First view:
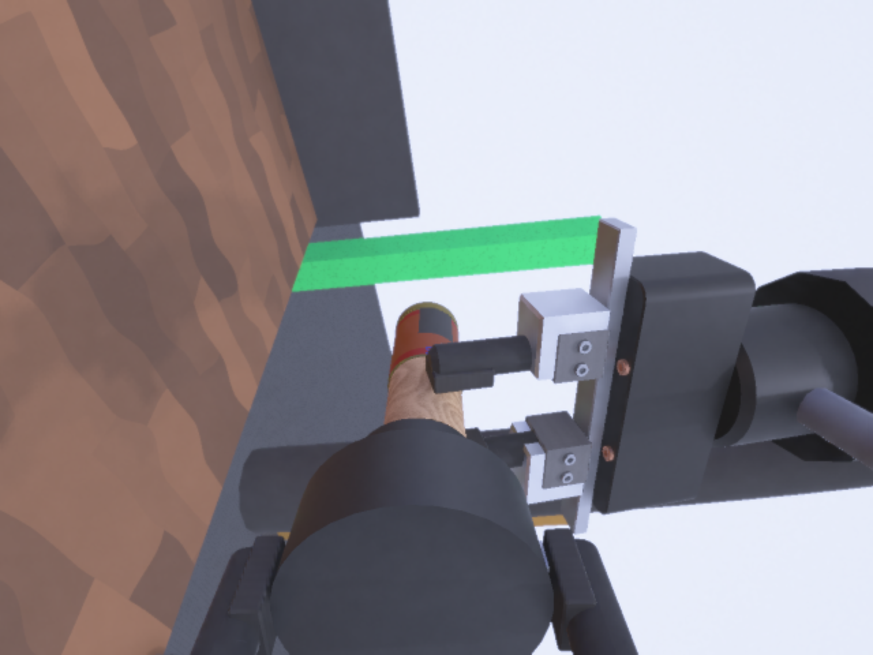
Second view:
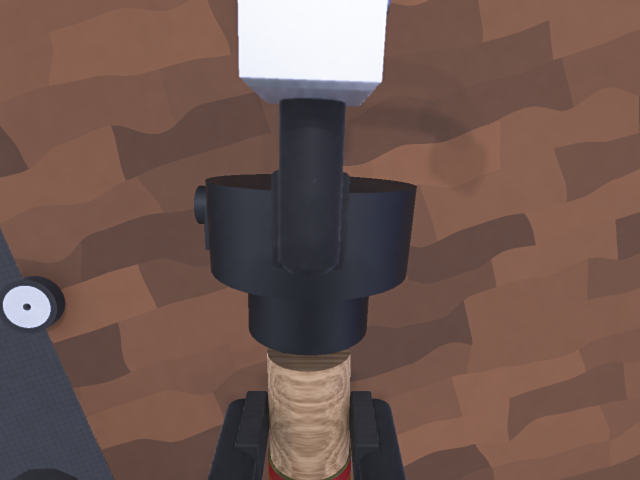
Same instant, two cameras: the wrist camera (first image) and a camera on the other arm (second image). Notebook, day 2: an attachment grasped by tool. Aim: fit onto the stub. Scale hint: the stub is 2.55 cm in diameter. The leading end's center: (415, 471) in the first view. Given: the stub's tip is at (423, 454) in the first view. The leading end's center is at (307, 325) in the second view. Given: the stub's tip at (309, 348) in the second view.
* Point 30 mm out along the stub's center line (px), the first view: (421, 536)
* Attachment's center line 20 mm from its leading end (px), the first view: (414, 524)
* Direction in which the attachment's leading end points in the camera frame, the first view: [-0.03, -0.41, 0.91]
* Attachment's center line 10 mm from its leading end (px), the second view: (308, 294)
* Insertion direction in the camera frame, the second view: [0.00, 0.98, 0.21]
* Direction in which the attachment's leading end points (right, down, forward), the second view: [-0.03, 0.97, 0.23]
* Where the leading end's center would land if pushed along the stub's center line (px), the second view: (308, 345)
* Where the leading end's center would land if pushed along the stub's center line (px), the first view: (416, 455)
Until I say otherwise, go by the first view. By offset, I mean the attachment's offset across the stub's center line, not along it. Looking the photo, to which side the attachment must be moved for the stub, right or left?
Right
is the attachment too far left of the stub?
yes
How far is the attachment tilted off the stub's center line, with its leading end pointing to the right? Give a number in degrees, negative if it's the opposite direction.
-1
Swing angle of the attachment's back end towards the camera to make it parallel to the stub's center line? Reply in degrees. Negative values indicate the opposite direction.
-2
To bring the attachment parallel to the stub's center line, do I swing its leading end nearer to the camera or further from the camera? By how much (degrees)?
2° nearer
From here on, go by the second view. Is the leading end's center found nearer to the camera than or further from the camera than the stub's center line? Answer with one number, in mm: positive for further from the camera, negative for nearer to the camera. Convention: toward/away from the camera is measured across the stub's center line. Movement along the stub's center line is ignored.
2.2
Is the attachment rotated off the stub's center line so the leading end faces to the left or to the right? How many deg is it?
2° left
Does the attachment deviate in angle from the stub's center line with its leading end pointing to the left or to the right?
Left
